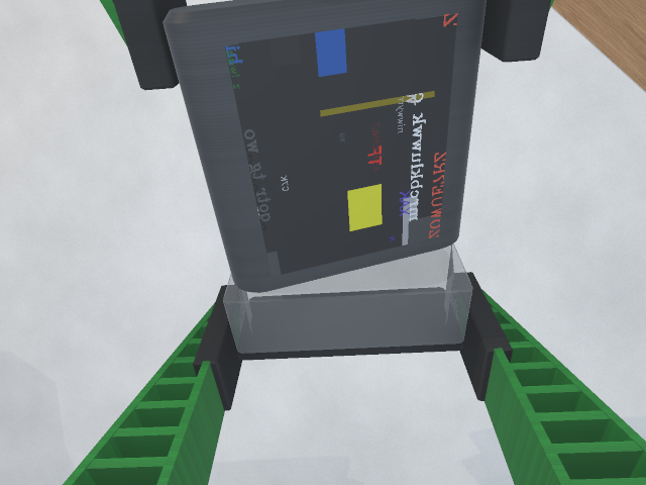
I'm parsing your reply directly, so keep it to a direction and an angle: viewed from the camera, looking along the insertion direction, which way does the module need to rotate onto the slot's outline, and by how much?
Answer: clockwise 16°
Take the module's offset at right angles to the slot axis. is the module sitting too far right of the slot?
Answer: yes
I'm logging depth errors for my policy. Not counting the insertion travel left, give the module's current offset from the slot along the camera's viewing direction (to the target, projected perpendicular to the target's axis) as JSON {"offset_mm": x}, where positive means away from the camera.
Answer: {"offset_mm": -8.1}
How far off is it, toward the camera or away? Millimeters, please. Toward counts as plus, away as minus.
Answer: +8.1 mm
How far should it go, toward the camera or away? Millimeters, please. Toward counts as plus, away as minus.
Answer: -8.1 mm
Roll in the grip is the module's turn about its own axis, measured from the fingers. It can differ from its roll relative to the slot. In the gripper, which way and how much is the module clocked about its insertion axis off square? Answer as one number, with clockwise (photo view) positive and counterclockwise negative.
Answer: -16°
